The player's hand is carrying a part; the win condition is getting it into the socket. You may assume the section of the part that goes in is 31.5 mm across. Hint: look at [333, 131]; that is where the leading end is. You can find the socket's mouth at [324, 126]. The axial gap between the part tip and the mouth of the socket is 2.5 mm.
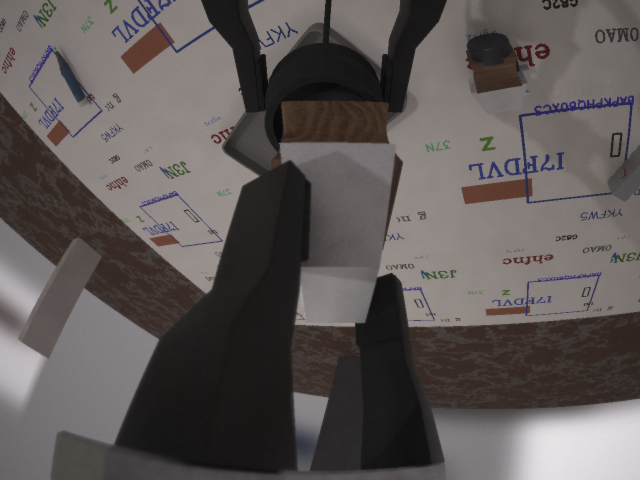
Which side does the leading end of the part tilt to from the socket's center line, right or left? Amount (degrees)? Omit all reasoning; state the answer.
0°

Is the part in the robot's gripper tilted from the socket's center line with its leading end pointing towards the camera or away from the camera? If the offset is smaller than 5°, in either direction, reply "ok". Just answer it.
ok

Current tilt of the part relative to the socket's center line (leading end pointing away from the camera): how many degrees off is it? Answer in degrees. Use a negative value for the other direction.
-1

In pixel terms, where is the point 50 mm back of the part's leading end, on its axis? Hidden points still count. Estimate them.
[336, 269]

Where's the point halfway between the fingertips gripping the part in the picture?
[336, 243]

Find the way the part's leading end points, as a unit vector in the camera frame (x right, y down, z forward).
[0.00, -0.81, 0.59]

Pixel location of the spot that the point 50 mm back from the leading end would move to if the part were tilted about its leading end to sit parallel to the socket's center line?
[337, 266]

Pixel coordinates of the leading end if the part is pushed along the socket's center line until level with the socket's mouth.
[333, 127]
